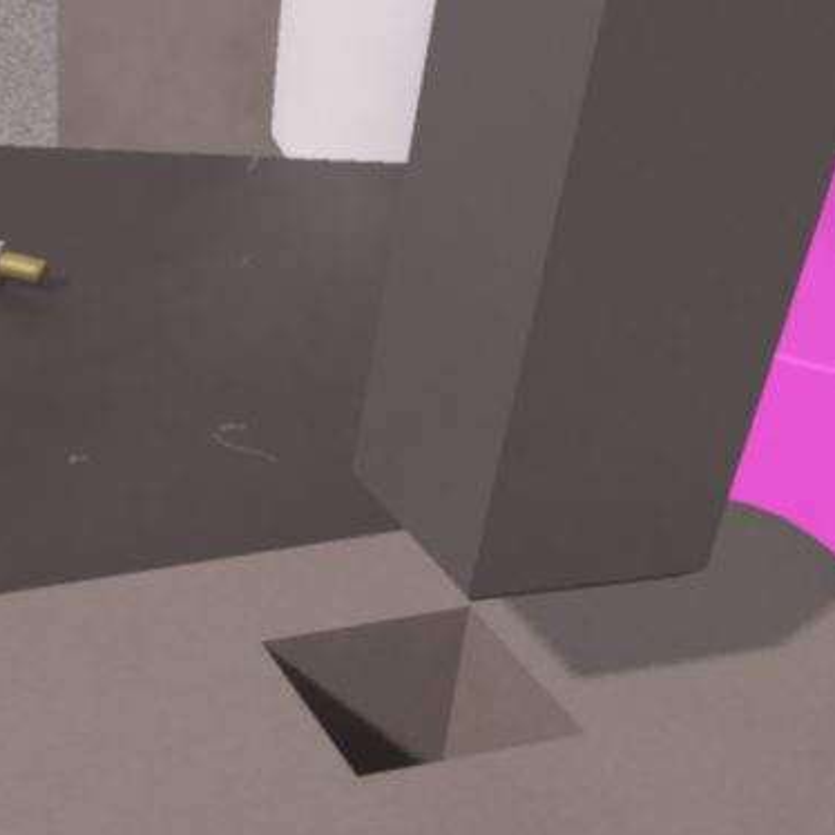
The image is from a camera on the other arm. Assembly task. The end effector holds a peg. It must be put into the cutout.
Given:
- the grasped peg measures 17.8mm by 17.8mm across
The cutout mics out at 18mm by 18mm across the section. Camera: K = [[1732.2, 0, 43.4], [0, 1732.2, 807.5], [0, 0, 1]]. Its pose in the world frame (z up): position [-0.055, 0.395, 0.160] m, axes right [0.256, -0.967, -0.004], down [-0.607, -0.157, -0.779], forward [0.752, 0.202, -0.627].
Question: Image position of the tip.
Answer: (519, 532)
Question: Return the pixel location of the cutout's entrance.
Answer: (417, 685)
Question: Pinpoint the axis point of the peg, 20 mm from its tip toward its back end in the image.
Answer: (588, 251)
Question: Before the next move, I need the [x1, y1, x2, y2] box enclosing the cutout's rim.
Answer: [260, 605, 586, 777]
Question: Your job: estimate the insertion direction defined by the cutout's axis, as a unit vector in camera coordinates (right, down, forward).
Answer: [0.00, 0.78, 0.63]
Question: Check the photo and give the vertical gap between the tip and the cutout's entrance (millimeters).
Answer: 13.5
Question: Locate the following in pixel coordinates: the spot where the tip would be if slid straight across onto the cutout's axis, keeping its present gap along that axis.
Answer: (442, 527)
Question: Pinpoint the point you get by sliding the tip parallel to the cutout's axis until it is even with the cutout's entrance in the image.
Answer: (488, 692)
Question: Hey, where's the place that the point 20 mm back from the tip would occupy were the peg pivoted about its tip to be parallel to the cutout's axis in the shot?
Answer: (572, 252)
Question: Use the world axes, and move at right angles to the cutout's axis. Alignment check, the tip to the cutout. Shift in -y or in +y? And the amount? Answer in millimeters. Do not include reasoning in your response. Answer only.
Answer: 5.2 mm +y
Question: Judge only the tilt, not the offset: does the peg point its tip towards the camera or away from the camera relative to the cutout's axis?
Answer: towards
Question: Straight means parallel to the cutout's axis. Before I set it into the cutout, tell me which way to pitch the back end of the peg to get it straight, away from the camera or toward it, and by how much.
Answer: Toward the camera by 1.7°
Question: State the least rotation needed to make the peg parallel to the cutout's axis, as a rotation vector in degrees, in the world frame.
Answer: [-3, -2, 0]
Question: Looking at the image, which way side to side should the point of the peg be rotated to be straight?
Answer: Right
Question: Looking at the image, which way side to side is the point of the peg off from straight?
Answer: Left
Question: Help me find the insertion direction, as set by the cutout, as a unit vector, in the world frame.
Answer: [0.00, 0.00, -1.00]
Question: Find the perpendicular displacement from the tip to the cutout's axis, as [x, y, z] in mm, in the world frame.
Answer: [-0.5, 5.2, 0.0]
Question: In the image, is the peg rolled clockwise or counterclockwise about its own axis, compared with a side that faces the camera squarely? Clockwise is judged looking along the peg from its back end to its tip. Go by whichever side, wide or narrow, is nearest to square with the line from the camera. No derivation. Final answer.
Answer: counterclockwise
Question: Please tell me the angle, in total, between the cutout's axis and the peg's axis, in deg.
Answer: 3.2
